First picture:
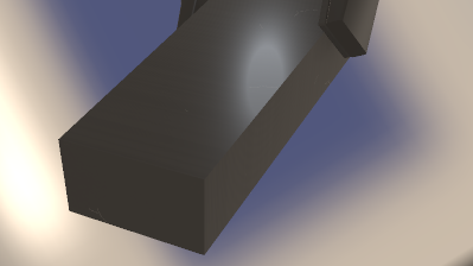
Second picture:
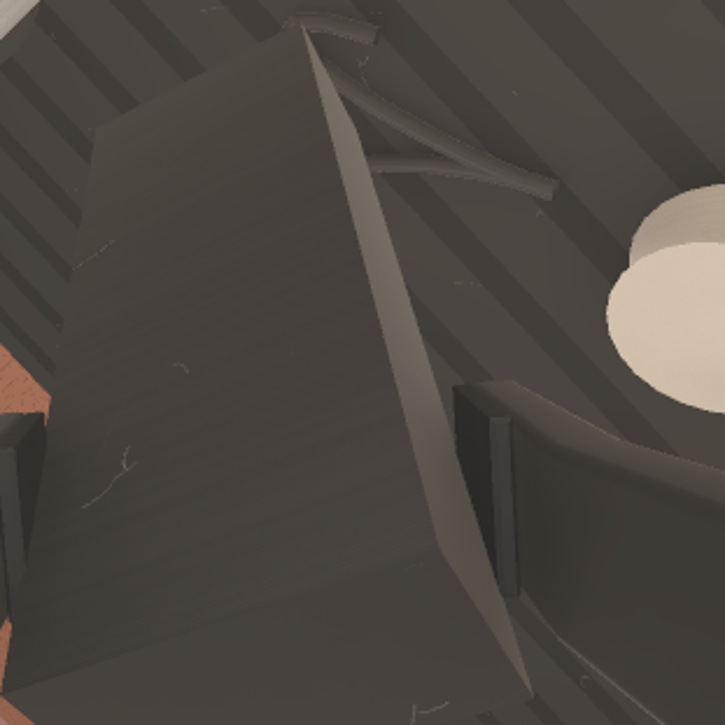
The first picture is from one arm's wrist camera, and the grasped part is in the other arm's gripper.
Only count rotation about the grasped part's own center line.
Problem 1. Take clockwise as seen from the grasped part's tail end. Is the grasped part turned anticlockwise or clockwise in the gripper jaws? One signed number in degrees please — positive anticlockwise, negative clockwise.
24
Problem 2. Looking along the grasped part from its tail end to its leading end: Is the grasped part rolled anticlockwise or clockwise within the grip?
anticlockwise
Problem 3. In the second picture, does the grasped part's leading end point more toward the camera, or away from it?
away
